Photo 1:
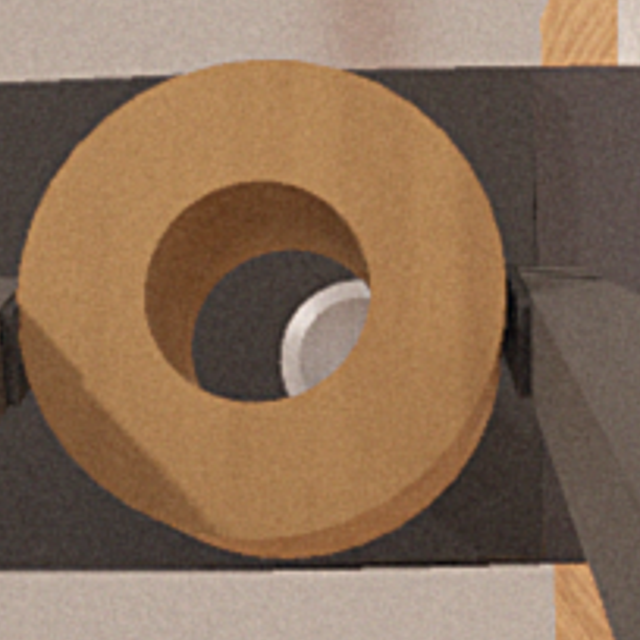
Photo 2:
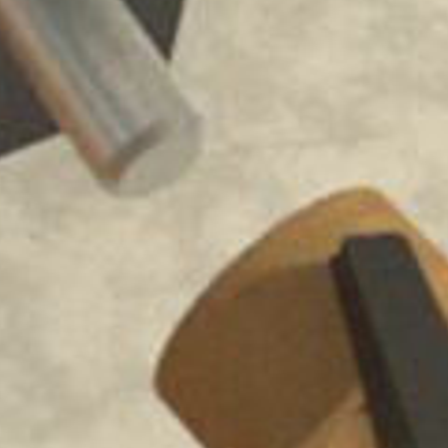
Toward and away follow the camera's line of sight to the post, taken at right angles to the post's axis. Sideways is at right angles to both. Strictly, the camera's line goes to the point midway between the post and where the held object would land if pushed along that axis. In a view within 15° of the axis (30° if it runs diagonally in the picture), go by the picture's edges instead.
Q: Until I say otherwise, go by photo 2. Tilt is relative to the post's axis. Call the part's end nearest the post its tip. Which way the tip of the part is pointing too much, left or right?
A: It points too much to the left.

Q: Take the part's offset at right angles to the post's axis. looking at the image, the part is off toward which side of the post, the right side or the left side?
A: the right side

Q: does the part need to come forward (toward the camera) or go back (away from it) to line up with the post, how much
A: back, 5 mm

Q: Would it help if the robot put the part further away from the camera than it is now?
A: Yes
